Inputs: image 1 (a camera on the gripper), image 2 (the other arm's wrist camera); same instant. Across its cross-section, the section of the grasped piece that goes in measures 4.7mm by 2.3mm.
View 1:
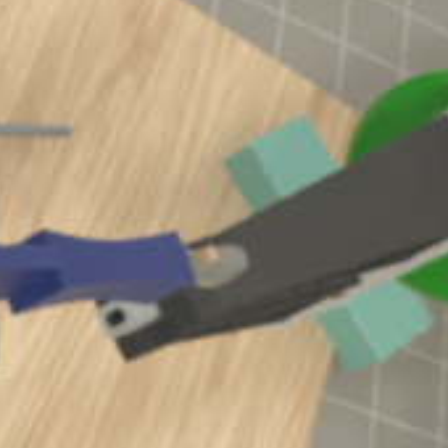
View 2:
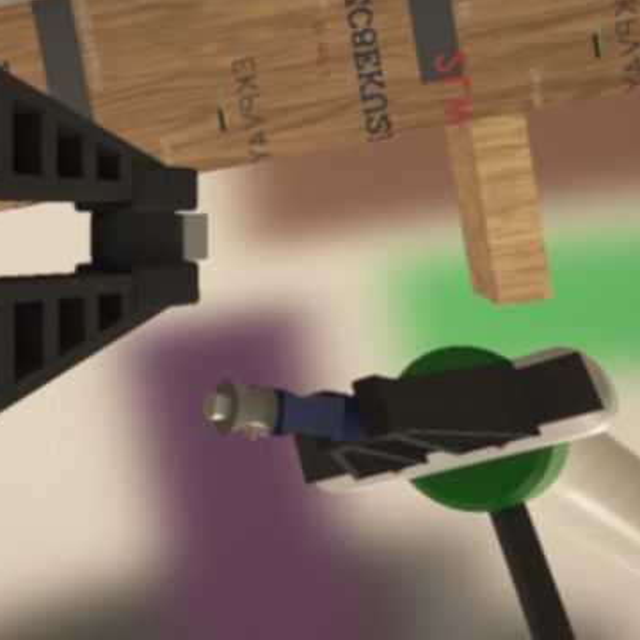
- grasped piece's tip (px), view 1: [235, 265]
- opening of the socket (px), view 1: [115, 318]
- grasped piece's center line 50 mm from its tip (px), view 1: [40, 272]
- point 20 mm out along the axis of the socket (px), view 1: [36, 348]
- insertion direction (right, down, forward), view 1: [0.77, -0.22, 0.60]
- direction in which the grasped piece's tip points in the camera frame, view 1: [0.68, 0.00, 0.73]
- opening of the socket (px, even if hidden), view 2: [195, 236]
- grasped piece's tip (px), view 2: [210, 405]
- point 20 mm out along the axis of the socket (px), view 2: [260, 236]
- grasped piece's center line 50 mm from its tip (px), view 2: [322, 416]
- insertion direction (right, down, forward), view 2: [-0.69, -0.02, -0.72]
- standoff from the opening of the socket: 0.07 cm
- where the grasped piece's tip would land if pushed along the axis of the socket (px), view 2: [207, 405]
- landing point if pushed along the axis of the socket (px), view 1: [237, 264]
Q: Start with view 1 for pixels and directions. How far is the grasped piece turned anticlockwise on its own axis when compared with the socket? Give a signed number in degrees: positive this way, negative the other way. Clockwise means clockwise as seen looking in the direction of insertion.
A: -2
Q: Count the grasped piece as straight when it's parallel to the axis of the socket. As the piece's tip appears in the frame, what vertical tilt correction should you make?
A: Tip tilted up
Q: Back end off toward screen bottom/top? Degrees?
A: Toward screen top, 9°
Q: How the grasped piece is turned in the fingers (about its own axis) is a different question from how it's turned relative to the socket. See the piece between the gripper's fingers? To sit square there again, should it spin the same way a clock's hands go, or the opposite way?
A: It should spin the same way as a clock's hands, by 22°.
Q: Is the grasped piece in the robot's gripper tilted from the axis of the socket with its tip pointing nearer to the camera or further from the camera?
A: further
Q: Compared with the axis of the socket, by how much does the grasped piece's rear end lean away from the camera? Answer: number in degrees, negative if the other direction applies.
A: -12
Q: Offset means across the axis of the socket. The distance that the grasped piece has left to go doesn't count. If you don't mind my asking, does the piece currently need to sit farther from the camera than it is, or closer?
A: farther
